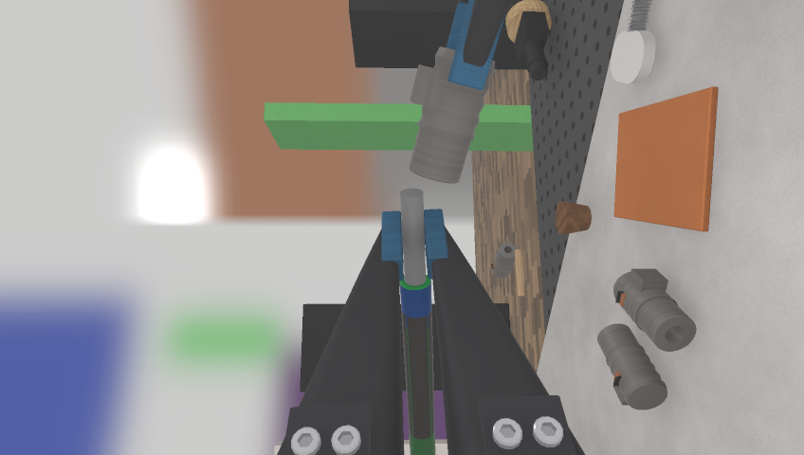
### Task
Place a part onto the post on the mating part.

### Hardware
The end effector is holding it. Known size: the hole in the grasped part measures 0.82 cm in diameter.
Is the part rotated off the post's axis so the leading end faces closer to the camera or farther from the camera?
Closer
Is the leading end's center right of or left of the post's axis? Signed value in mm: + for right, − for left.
7.6
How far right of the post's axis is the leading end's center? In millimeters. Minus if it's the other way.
7.6
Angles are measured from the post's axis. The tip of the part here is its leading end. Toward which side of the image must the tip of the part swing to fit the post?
Right
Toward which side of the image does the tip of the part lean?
Left
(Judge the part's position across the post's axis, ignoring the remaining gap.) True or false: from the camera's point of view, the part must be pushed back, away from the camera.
False
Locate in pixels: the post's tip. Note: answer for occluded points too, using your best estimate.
(411, 192)
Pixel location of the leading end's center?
(433, 175)
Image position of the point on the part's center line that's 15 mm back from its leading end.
(445, 131)
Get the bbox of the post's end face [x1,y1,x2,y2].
[399, 188, 423, 197]
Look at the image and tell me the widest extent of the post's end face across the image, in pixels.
23
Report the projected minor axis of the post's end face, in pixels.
9
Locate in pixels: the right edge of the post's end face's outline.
(423, 192)
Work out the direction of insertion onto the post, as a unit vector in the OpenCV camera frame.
[0.05, 0.88, 0.47]
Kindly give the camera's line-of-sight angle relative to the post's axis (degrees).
66.2
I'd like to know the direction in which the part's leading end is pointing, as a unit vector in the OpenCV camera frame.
[-0.24, 0.92, 0.32]
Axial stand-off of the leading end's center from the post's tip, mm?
3.0 mm
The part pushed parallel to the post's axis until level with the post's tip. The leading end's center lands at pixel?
(434, 183)
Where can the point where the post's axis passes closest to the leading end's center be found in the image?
(411, 184)
